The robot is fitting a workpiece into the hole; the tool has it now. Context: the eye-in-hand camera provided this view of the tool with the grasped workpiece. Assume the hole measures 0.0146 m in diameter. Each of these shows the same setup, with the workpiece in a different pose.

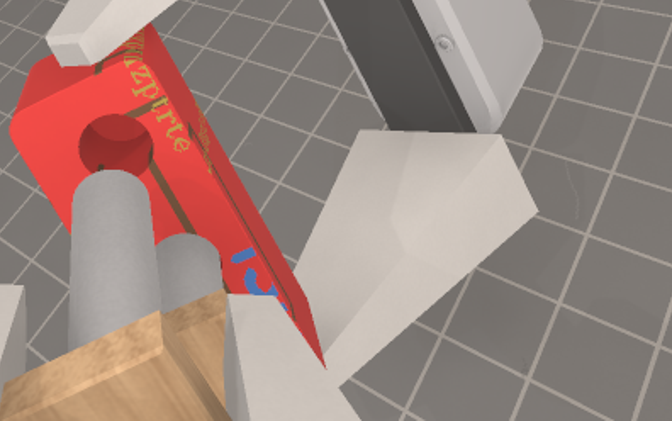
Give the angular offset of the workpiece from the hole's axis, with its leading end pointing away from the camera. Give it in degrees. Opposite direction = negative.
-3
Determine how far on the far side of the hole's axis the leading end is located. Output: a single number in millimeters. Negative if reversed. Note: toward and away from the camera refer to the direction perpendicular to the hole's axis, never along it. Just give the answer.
4.0
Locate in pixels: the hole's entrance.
(116, 148)

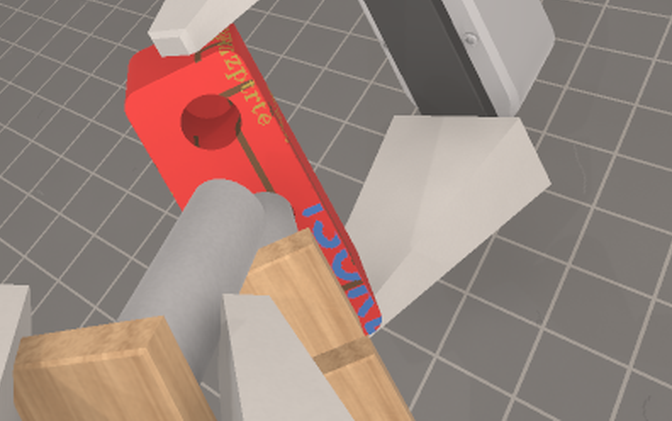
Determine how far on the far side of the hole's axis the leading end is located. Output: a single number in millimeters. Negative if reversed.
-8.0
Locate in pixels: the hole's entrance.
(211, 122)

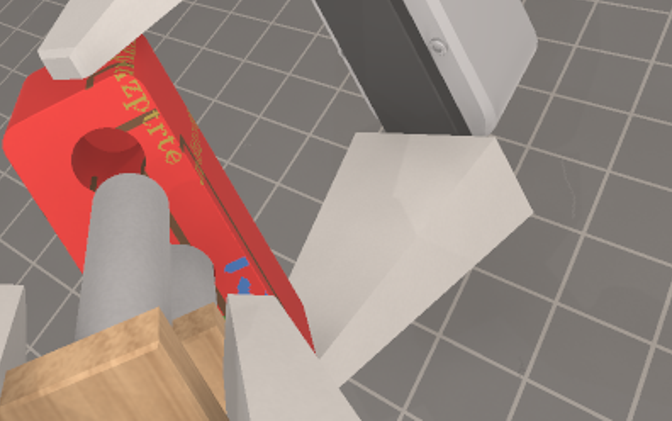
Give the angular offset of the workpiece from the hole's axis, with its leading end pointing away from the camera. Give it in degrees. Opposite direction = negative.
-1
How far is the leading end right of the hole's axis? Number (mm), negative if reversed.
4.8
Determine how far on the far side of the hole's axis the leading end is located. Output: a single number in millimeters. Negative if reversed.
1.3
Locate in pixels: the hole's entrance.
(108, 161)

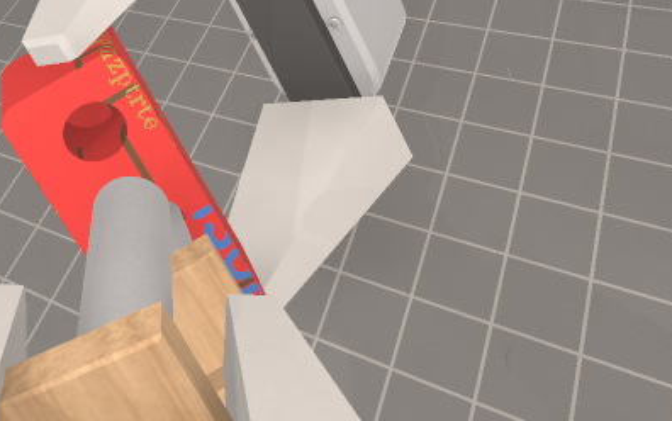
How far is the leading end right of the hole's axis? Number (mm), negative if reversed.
2.8
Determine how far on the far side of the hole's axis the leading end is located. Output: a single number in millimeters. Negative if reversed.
-2.6
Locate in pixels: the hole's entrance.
(95, 131)

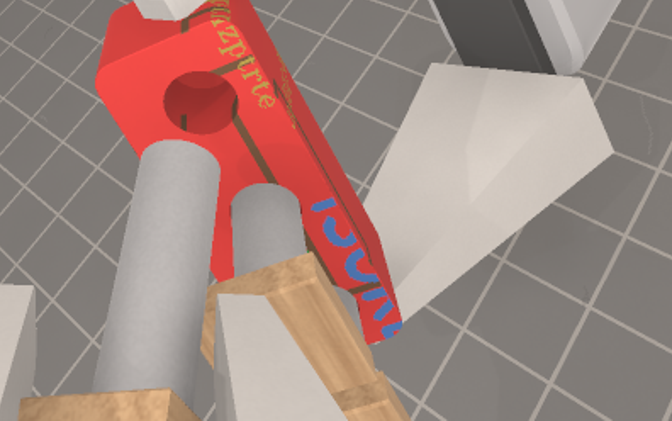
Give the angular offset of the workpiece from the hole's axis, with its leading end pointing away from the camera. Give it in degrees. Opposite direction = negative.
-15
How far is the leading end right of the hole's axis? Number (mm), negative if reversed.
-3.4
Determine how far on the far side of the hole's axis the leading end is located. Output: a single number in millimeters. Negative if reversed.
0.4
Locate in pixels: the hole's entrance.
(200, 103)

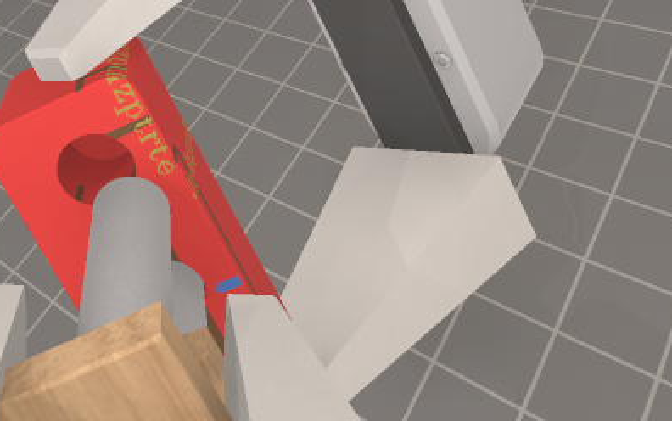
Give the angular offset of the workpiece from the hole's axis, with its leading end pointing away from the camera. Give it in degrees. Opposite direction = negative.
0
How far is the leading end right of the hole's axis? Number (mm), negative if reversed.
7.0
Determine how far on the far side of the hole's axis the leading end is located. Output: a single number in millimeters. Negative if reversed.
5.4
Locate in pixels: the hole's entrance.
(96, 170)

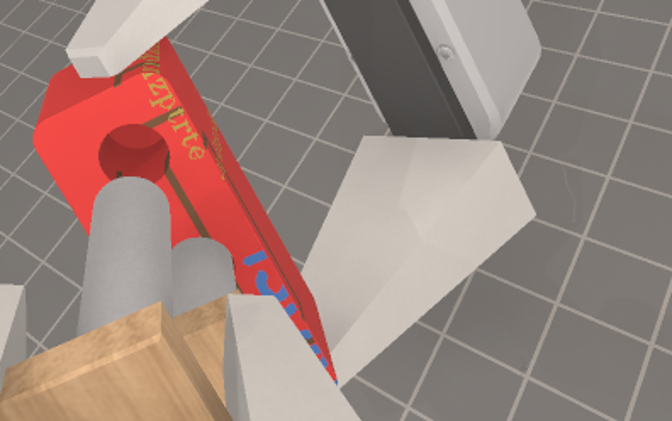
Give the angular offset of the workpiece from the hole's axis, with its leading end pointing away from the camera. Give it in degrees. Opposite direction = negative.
0
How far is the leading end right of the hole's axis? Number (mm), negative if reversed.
0.0
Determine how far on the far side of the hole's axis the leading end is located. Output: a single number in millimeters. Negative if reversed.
0.0
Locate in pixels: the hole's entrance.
(134, 156)

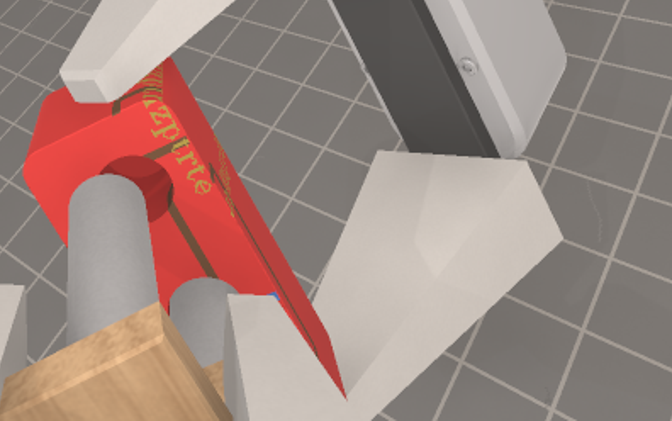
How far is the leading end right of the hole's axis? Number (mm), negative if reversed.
-4.7
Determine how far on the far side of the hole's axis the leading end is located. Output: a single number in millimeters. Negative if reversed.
1.2
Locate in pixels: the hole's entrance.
(134, 190)
